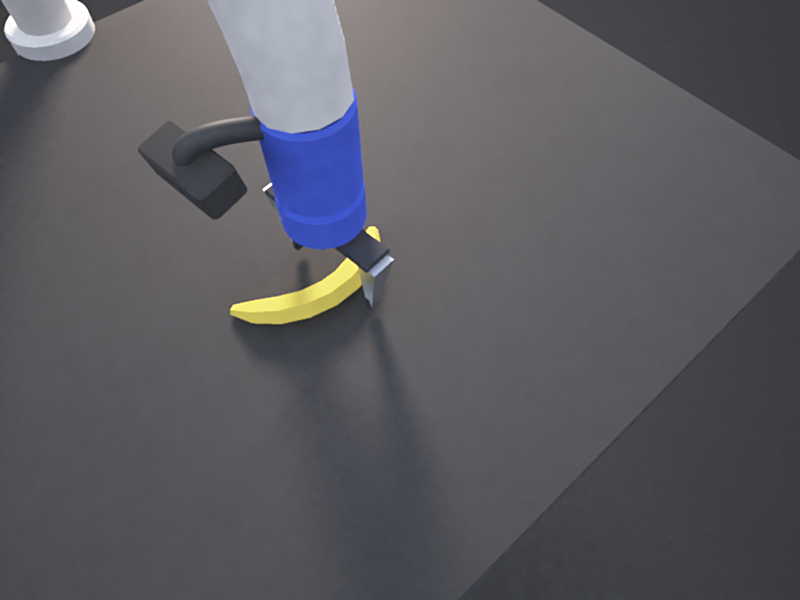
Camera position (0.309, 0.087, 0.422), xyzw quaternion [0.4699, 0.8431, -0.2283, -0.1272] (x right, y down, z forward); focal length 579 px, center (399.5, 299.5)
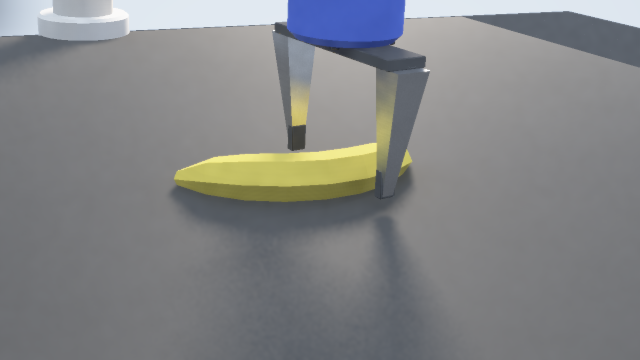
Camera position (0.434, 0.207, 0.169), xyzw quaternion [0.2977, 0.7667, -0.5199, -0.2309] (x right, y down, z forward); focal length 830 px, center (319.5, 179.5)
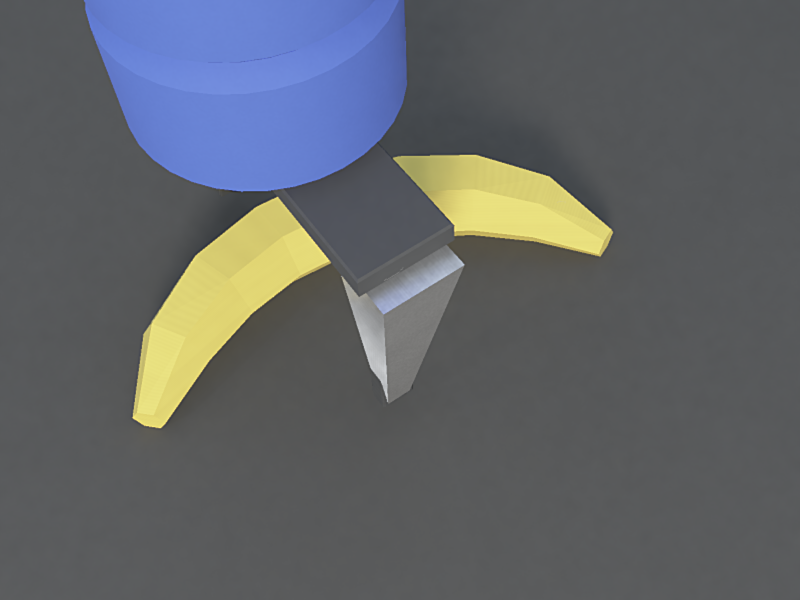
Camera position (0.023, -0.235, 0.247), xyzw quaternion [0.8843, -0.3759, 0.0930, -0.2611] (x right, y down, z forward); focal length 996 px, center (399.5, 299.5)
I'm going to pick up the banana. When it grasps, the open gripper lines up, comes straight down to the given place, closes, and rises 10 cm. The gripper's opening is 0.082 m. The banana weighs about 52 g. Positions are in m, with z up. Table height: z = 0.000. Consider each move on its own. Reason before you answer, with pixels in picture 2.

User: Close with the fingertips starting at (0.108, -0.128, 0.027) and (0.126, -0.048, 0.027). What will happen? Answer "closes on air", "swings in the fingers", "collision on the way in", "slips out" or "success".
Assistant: Open fingertips: (310, 125) and (391, 169)
Their height above the table: 0.027 m
Way in: clear.
Between the pads: nothing. They close 0.004 m short of it.
Answer: closes on air

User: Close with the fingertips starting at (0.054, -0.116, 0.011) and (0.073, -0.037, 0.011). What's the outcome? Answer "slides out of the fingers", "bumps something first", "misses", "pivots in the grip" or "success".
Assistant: Open fingertips: (383, 139) and (469, 181)
Their height above the table: 0.011 m
Way in: clear.
The fingers overlap it by 0.003 m from their tips.
They meet a corner or a slope.
That's too steep for friction to hold.
Answer: slides out of the fingers

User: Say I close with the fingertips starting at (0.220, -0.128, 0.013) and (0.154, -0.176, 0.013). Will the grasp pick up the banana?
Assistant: Open fingertips: (146, 189) and (197, 141)
Their height above the table: 0.013 m
Way in: clear.
Between the pads: nothing. They close 0.004 m short of it.
Answer: No
